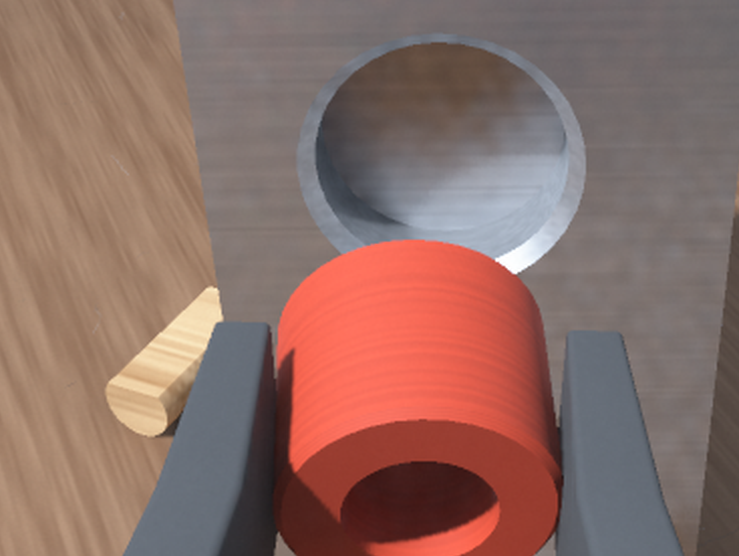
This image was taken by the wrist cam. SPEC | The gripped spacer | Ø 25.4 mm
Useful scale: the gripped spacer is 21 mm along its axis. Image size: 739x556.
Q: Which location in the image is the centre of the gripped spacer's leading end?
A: [411, 342]
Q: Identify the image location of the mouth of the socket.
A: [441, 170]
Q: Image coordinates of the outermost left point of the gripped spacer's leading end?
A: [277, 342]
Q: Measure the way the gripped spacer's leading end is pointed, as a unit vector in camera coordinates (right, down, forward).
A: [-0.06, -0.76, 0.65]
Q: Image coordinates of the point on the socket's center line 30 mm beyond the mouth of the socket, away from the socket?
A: [433, 334]
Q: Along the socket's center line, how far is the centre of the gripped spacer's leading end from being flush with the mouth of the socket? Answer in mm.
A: 27 mm
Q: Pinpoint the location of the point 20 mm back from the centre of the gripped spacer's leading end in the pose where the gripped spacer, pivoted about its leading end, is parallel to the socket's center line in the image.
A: [402, 481]
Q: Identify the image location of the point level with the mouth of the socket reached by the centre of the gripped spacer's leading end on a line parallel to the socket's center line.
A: [420, 197]
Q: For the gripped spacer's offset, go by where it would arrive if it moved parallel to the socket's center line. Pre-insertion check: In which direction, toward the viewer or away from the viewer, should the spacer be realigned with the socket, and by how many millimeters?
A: Toward the viewer, 4 mm
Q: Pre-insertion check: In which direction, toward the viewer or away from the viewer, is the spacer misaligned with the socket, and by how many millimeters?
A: Away from the viewer, 4 mm
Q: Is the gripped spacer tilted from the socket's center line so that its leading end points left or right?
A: left
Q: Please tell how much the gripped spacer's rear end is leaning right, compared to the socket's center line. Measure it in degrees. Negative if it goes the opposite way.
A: 5
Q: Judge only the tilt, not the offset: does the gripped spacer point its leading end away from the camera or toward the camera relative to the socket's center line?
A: toward
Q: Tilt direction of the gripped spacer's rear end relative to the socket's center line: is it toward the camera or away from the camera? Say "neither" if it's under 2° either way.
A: away
